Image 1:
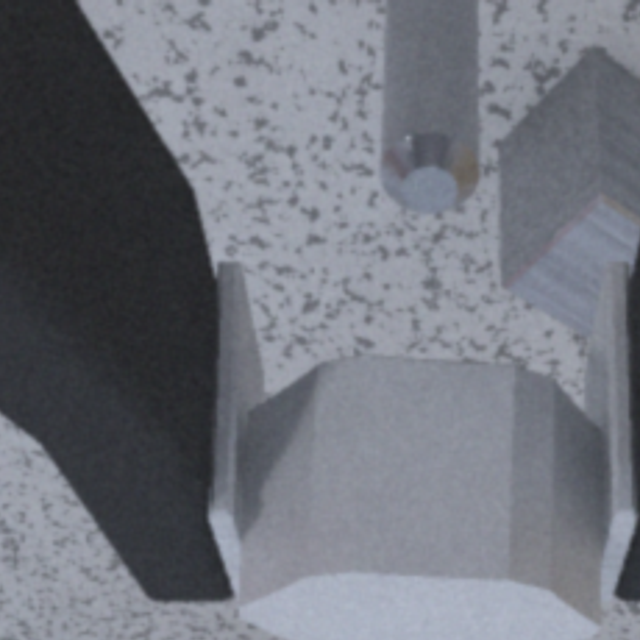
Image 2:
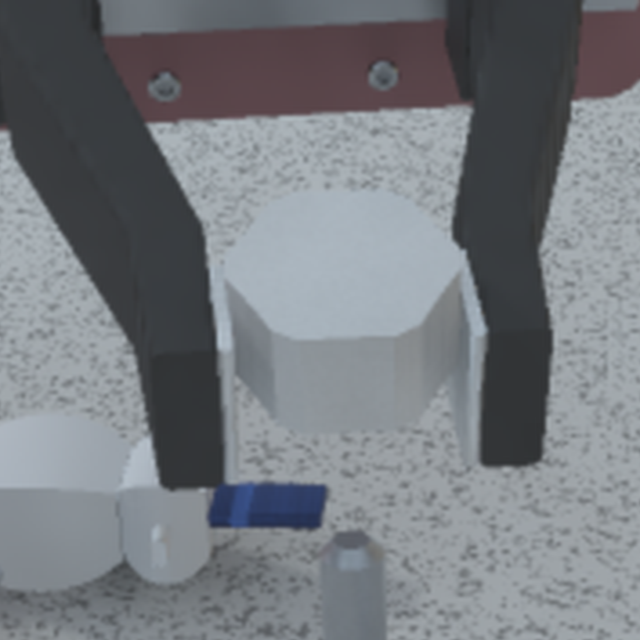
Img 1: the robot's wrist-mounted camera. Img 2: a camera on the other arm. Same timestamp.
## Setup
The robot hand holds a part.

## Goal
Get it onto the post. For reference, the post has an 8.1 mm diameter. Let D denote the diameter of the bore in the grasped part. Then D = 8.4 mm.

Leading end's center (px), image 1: (426, 426)
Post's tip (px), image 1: (429, 190)
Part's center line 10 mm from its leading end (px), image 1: (421, 559)
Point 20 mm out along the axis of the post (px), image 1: (426, 384)
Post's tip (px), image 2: (351, 539)
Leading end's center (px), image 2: (345, 359)
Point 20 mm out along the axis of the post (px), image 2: (346, 391)
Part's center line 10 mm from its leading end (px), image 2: (343, 294)
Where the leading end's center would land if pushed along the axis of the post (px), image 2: (351, 539)
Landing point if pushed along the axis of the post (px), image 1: (429, 188)
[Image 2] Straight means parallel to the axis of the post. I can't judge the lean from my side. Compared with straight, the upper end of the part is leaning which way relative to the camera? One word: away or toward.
toward
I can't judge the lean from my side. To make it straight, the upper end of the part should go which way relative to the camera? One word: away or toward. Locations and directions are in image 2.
away
